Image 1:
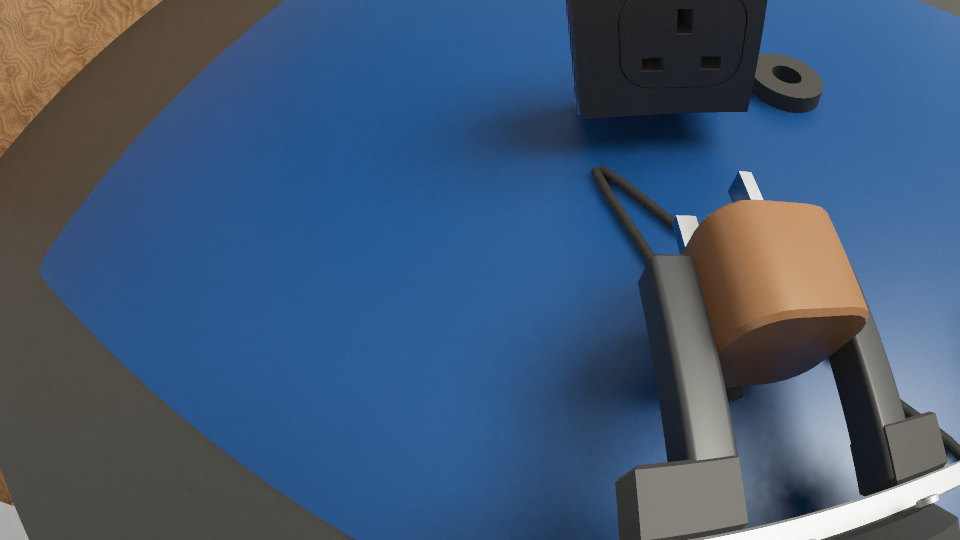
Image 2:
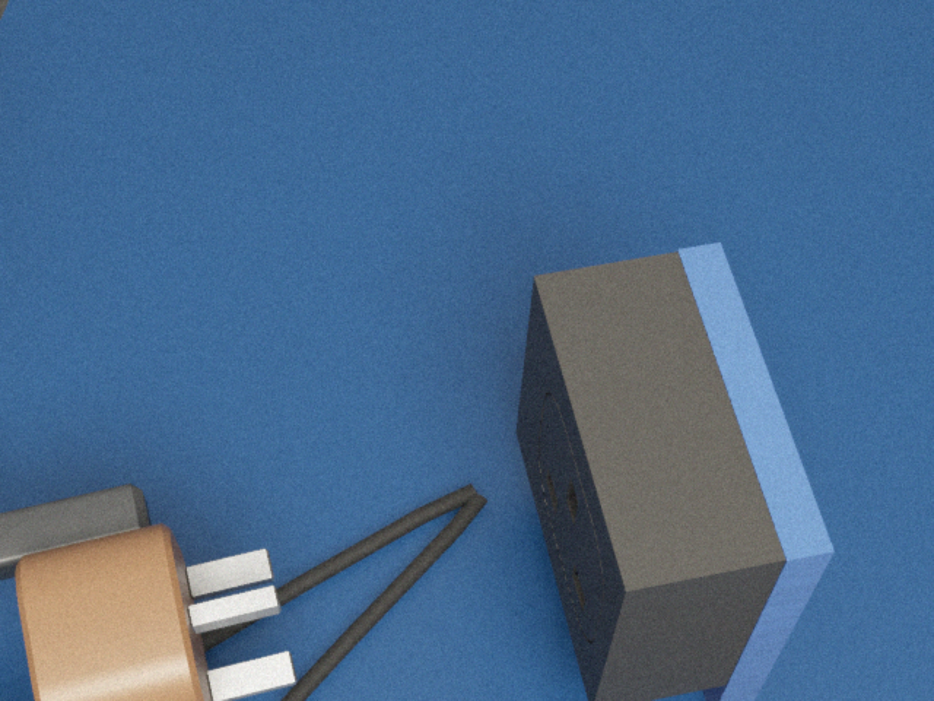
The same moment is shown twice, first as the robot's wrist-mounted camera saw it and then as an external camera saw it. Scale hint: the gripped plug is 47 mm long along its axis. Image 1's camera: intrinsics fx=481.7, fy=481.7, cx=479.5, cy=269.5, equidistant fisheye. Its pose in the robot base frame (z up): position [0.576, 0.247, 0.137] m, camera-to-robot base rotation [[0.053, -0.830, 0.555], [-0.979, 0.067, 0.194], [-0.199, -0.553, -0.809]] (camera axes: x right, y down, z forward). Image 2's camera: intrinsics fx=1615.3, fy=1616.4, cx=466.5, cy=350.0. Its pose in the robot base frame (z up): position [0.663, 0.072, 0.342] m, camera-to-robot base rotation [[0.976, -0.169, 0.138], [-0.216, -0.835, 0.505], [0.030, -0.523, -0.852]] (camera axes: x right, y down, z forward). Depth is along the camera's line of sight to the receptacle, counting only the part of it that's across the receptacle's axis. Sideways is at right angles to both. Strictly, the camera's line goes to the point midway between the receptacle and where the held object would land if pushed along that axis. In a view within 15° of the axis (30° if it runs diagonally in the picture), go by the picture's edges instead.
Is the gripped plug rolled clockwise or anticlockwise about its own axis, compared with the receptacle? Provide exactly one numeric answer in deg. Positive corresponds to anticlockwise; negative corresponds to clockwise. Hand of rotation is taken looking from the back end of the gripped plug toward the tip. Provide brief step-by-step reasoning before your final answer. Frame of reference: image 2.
Across its tip, its midline runs from (265, 539) to (295, 675)
Matched to the receptacle, that would run from (266, 544) to (295, 671)
So it's rolled about 11° clockwise
Final answer: -11
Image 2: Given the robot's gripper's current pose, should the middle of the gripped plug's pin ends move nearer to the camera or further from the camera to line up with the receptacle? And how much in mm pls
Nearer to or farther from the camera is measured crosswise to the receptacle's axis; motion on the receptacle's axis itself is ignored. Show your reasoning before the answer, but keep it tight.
Image 2: tip at (280, 606), receptacle at (568, 518)
Image 1: tip at (728, 198), receptacle at (683, 40)
Let g be the gap along the axis, d the offset away from image 2's camera, and s the offset downward in image 2
s ≈ 6.5 mm
In image 2 it looks 60.3 mm out along the axis: 0.98 g + 0.18 d = 60.3
In image 1 it looks -7.6 mm across the axis (right is positive): -0.79 d + 0.62 s = -7.6
Solving: g = 58.8 mm, d = 14.7 mm
Final answer: 14.7 mm nearer
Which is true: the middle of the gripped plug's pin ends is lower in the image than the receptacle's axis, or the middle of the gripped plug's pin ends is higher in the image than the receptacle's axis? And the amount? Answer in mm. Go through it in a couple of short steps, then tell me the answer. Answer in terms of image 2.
Tip at (280, 606), receptacle at (568, 518)
Gap along the axis ≈ 58.6 mm
Pushed straight in, it lands at (562, 552)
Its miss has a component of 32.5 px toward the bottom of the picture
Scale that way ≈ 4.99 px/mm
Offset = 32.5 / 4.99 = 6.5 mm
Final answer: 6.5 mm lower
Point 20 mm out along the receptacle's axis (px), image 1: (700, 72)
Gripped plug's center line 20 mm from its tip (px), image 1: (750, 258)
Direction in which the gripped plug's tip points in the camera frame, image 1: [0.01, -0.84, 0.55]
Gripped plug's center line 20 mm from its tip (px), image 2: (182, 630)
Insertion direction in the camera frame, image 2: [0.98, -0.17, 0.14]
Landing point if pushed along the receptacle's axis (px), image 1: (681, 78)
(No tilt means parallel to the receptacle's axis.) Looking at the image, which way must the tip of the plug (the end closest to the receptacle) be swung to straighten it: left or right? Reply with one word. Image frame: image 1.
right
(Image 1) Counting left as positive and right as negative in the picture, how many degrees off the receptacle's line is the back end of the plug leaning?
-2°
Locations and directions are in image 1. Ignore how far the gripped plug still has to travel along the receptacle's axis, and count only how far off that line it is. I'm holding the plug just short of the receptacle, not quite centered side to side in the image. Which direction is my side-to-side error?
Leftward.
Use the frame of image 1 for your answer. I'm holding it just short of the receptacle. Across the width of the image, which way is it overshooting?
To the left.
